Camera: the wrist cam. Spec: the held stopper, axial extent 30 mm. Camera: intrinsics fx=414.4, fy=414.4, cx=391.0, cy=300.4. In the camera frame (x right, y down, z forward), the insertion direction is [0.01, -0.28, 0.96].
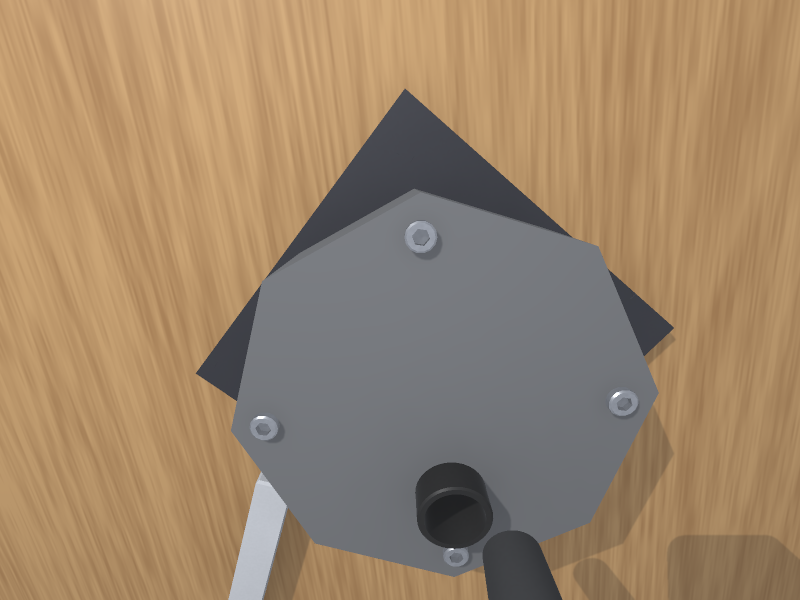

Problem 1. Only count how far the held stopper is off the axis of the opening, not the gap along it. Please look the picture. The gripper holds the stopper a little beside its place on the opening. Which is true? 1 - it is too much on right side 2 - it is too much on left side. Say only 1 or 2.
1

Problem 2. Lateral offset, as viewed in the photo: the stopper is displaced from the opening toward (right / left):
Right

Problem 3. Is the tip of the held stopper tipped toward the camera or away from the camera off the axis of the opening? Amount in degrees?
away, 4.6°

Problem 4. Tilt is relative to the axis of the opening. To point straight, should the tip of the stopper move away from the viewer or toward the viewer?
toward
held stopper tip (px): (512, 555)
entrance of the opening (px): (455, 520)
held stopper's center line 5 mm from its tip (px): (518, 579)
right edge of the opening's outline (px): (485, 514)
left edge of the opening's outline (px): (425, 525)
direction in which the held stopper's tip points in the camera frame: [0.06, -0.21, 0.98]
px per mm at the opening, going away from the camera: 4.0
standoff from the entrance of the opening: 9 mm
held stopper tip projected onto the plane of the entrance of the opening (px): (501, 519)
